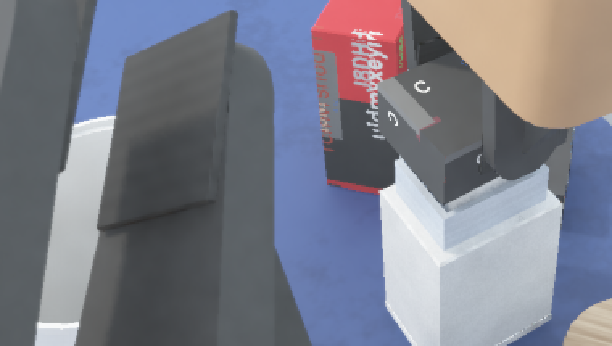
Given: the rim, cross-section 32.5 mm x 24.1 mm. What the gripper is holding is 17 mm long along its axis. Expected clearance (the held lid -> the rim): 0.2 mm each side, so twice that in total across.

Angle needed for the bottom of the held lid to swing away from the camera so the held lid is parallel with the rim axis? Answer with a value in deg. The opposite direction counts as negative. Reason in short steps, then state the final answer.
If it were straight, the held lid would be seen about 47° from end-on
It's seen about 45° from end-on
Its rear end leans 47 - 45 = 2° nearer to the camera, so its bottom points further from the camera
=> -2
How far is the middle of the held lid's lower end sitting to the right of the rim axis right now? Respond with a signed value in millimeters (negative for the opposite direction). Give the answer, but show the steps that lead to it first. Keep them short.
Bottom at x=472, y=137, rim at x=471, y=164
Gap along the axis ≈ 9.9 mm
Pushed straight on, it lands at x=471, y=165
Its miss has a component of 0.2 px to the left
Scale that way ≈ 3.82 px/mm
Offset = 0.2 / 3.82 = 0.1 mm
=> -0.1
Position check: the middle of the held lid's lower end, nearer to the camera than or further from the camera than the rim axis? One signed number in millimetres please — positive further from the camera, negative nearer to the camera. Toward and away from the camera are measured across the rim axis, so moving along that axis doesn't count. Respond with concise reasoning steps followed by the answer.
Bottom at x=472, y=137, rim at x=471, y=164
Gap along the axis ≈ 9.9 mm
Pushed straight on, it lands at x=471, y=165
Its miss has a component of 0.4 px nearer to the camera
Scale that way ≈ 2.74 px/mm
Offset = 0.4 / 2.74 = 0.1 mm
=> -0.1
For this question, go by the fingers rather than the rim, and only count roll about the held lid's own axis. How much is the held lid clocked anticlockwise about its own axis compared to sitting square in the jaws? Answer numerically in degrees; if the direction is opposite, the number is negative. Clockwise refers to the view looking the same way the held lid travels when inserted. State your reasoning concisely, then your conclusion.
Across its bottom, its midline runs from x=409, y=167 to x=530, y=109
Square in the fingers, that would run from x=406, y=164 to x=533, y=112
So it's rolled about 4° anticlockwise
=> +4
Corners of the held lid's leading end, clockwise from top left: x=378, y=131, x=497, y=78, x=565, y=143, x=443, y=206
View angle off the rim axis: 45°
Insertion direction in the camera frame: [-0.02, 0.81, 0.59]
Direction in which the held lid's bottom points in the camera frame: [-0.05, 0.79, 0.62]
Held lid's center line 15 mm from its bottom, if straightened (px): x=473, y=92
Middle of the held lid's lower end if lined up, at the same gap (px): x=472, y=137
